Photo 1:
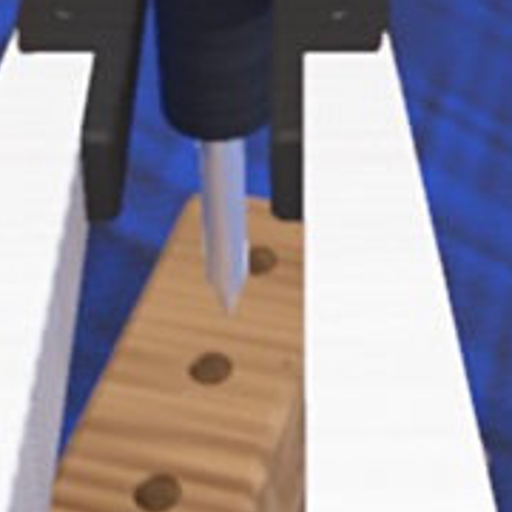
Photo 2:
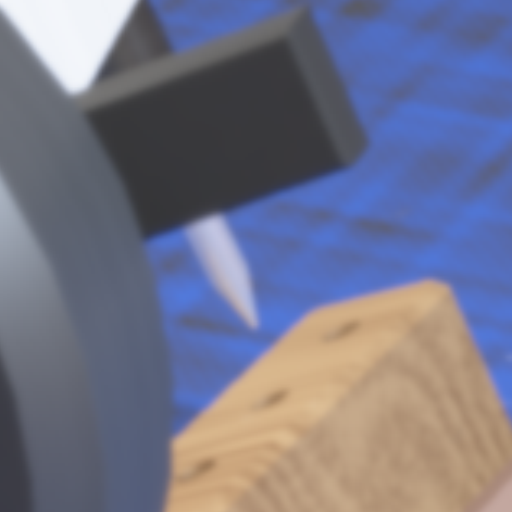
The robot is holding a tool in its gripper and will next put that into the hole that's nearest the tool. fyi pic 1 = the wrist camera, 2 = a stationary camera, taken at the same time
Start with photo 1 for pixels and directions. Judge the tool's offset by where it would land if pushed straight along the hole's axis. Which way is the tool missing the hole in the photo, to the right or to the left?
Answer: It's missing it to the right.
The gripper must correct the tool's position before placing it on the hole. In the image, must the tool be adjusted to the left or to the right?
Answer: To the left
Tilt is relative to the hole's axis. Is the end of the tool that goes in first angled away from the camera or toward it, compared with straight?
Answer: away
